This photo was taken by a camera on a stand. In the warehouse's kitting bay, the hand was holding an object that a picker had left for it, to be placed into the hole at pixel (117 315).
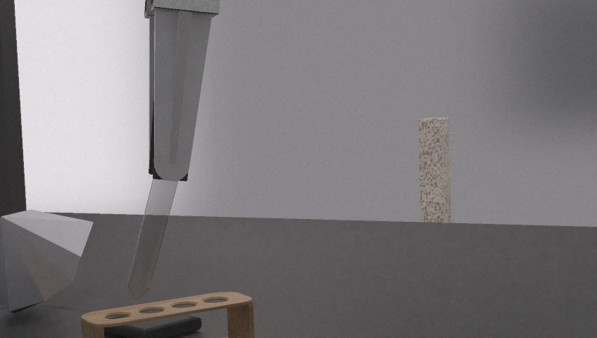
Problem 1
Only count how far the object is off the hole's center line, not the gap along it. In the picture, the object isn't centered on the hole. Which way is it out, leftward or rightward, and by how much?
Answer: Rightward, 9.9 mm
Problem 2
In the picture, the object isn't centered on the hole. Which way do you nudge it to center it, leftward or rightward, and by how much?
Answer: Leftward, 9.9 mm
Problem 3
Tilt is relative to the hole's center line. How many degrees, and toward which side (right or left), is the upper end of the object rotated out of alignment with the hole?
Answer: 12.0° to the right
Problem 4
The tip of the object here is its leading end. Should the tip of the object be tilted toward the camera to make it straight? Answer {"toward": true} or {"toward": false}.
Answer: {"toward": true}
